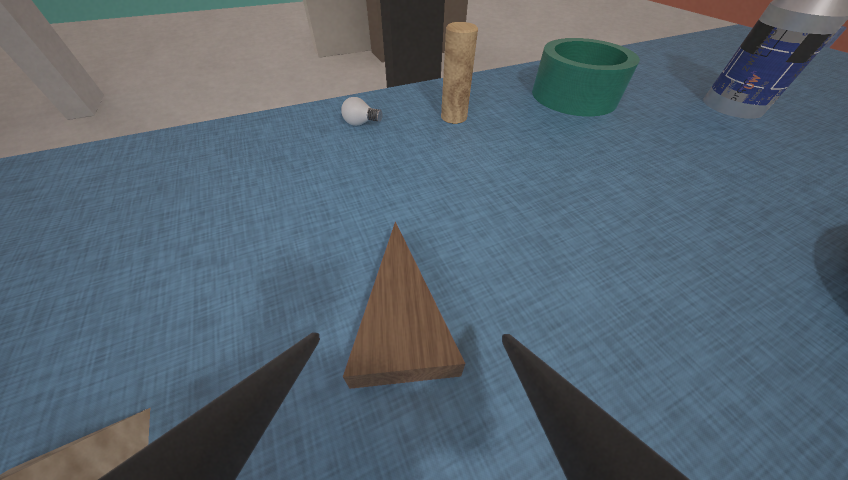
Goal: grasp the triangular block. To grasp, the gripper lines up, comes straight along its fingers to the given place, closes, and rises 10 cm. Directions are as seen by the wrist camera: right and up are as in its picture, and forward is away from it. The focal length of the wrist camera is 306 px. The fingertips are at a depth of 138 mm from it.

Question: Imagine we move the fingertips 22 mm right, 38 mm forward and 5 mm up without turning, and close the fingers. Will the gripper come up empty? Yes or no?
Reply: Yes

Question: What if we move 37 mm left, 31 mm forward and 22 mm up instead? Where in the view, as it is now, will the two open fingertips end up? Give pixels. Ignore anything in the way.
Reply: (271, 279) and (420, 281)

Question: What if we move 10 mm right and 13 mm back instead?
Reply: (334, 347) and (535, 348)
